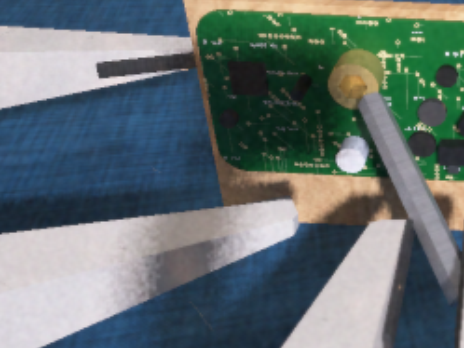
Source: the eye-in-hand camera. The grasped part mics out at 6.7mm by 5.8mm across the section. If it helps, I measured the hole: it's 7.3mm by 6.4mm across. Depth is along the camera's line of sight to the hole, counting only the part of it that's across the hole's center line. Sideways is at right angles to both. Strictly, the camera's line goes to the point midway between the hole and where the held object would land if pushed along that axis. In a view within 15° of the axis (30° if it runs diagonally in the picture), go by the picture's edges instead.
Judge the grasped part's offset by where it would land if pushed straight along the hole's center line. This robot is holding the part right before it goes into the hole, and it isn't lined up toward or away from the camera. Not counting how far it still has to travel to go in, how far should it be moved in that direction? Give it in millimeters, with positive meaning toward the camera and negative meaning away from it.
-3.7 mm
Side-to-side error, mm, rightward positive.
5.1 mm
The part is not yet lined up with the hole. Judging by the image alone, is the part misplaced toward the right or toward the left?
Toward the right
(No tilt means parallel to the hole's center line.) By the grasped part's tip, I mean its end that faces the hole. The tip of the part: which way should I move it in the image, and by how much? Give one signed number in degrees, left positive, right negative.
-34°
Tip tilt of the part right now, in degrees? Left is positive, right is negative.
+34°
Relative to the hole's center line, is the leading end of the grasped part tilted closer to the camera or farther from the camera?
Closer
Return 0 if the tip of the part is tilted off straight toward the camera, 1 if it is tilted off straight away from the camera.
0
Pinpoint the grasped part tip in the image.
(370, 100)
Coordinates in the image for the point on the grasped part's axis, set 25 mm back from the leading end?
(408, 180)
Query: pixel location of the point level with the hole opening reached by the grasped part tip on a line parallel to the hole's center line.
(377, 83)
